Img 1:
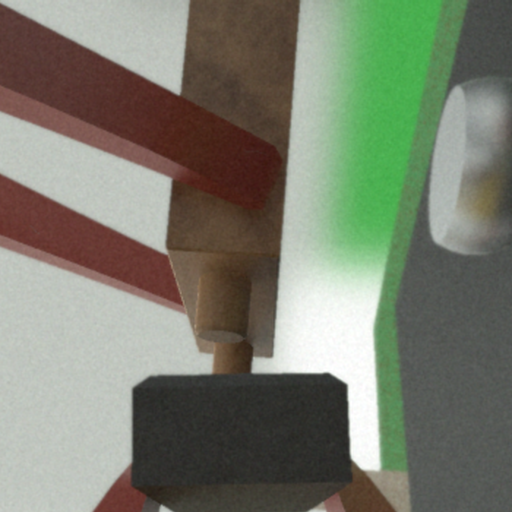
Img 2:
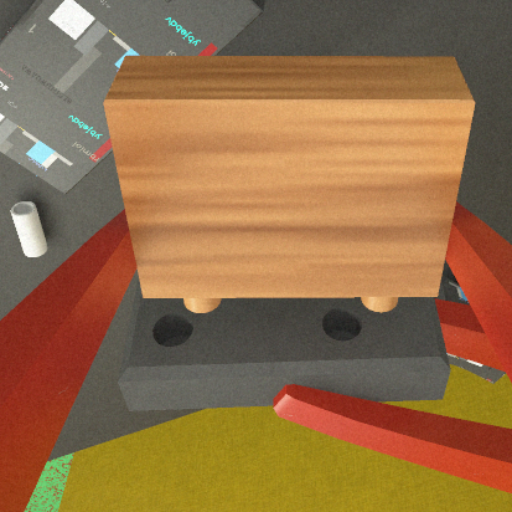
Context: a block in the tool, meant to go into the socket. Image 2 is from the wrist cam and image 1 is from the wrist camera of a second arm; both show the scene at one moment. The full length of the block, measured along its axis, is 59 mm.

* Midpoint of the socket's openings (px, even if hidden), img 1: [227, 425]
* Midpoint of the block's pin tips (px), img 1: [226, 366]
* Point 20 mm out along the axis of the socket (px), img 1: [225, 328]
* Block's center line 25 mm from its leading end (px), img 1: [236, 240]
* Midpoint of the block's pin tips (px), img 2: [291, 300]
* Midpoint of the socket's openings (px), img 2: [257, 326]
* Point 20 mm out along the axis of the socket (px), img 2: [252, 274]
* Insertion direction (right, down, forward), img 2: [0.00, 0.74, 0.68]
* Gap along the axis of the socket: 9.9 mm
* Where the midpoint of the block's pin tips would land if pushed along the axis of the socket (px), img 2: [292, 325]
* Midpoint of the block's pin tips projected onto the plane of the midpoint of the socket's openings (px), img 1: [227, 417]

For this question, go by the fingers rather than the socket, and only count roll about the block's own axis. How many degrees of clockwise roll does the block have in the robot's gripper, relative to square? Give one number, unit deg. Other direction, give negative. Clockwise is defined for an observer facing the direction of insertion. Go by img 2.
+1.1

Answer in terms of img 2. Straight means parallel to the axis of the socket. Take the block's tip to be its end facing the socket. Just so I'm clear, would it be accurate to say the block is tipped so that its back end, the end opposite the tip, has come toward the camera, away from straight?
No

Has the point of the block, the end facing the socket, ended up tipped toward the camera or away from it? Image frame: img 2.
Toward the camera

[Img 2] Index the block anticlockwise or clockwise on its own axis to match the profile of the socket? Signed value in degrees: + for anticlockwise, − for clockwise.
+1.2

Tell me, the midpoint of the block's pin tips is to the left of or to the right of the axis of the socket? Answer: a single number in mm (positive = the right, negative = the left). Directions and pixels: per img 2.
+8.4

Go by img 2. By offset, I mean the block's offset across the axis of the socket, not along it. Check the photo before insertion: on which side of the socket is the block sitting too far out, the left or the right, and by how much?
The right, 8.4 mm
